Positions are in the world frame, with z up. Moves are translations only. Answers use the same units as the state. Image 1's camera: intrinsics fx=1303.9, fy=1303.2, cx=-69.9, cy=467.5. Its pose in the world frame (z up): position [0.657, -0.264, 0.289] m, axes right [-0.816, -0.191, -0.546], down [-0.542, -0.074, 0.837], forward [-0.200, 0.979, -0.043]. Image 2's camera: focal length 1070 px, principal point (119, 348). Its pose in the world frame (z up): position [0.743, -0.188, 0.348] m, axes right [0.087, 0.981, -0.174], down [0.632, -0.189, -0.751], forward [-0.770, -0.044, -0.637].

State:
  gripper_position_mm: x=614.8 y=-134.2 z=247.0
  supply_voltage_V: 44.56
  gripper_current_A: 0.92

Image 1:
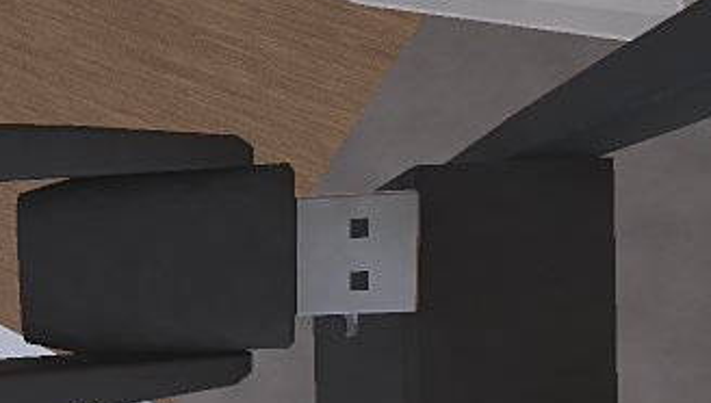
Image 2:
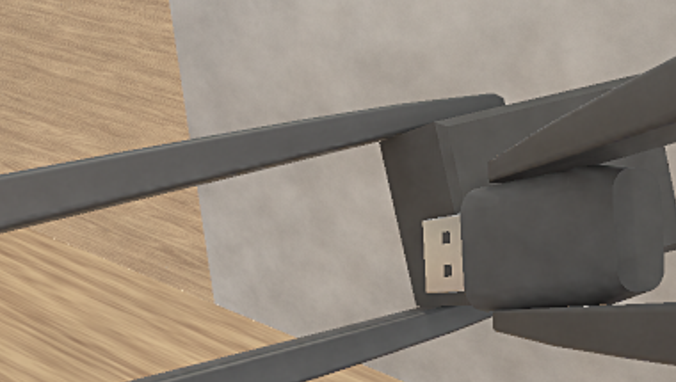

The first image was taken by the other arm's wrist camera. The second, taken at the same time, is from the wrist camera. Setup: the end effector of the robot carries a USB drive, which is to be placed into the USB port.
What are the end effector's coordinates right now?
x=614.8 y=-134.2 z=247.0
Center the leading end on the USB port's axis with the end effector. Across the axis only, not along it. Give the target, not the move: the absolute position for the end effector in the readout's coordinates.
x=608.4 y=-107.7 z=244.5
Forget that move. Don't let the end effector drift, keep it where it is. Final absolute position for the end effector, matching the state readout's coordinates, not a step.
x=614.8 y=-134.2 z=247.0
